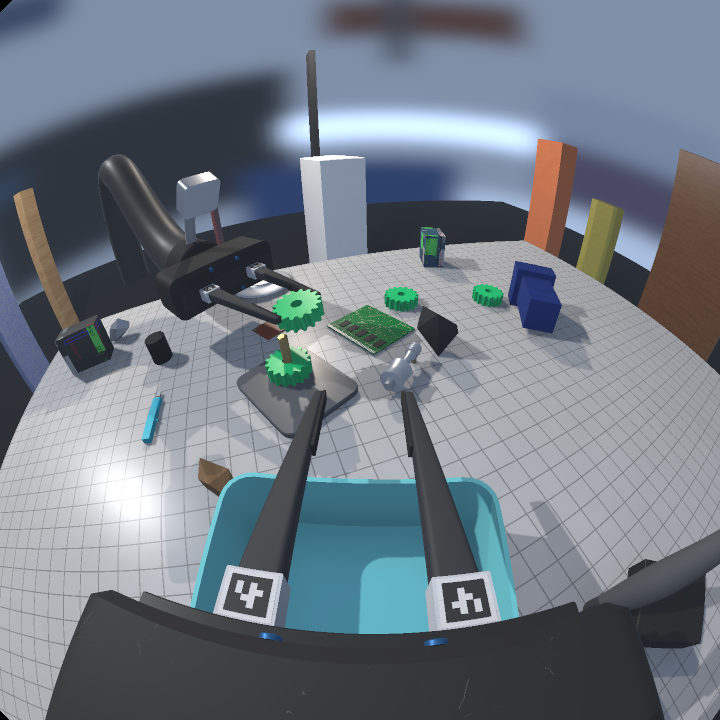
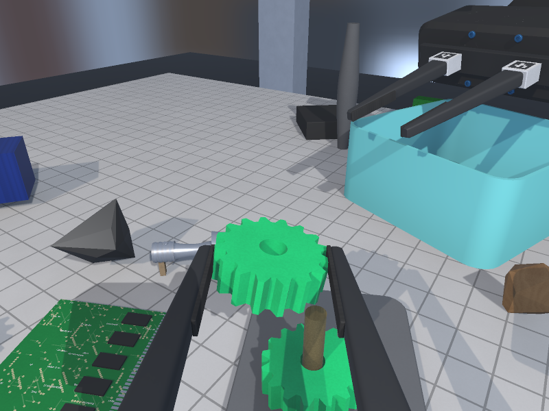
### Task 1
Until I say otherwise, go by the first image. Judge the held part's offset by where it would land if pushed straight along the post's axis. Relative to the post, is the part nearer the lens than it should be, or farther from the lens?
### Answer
Farther
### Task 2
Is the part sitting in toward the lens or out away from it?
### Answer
out
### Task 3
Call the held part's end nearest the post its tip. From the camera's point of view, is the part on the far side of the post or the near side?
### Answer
The far side
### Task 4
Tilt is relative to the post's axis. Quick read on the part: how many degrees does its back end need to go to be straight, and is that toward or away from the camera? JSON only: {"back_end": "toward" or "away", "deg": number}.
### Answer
{"back_end": "away", "deg": 5.6}
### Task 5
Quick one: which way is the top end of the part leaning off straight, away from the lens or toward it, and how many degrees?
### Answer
Toward the lens, 5.6°
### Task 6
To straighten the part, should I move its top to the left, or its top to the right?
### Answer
Top to the right
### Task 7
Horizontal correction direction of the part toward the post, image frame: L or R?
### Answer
L
